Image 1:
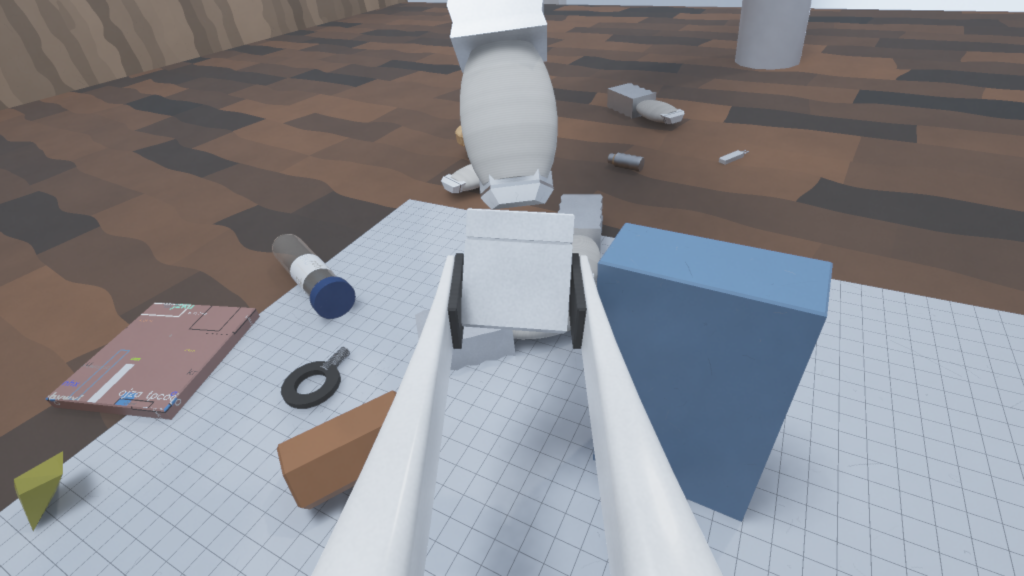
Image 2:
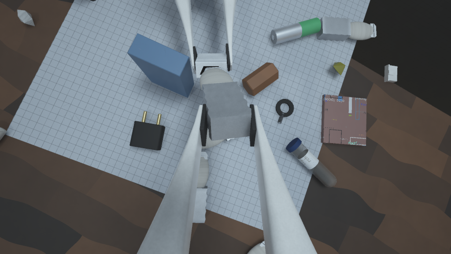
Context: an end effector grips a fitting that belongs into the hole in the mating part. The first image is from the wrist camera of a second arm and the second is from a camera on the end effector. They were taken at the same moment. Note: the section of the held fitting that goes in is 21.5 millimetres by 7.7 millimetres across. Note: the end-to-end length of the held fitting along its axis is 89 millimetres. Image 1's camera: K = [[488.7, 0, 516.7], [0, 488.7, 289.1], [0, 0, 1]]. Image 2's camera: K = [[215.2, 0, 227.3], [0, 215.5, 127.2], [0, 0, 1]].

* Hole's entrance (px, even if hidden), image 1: [522, 214]
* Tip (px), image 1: [517, 204]
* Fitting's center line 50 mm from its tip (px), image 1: [500, 37]
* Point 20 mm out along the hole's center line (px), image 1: [526, 145]
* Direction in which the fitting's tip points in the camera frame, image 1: [0.10, 0.99, -0.07]
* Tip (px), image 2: [212, 70]
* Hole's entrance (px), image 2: [211, 70]
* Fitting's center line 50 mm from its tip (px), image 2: [221, 96]
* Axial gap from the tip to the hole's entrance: 2.8 mm
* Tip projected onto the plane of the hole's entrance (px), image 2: [212, 69]
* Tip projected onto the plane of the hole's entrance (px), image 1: [516, 214]

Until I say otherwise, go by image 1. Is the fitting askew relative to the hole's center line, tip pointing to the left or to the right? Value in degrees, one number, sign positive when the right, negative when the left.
9

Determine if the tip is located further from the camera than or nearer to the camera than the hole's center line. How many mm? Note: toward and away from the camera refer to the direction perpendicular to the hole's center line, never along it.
Nearer, 1.0 mm

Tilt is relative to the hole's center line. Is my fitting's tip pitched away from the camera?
No.

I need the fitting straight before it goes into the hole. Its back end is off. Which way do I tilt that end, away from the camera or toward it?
Toward the camera.
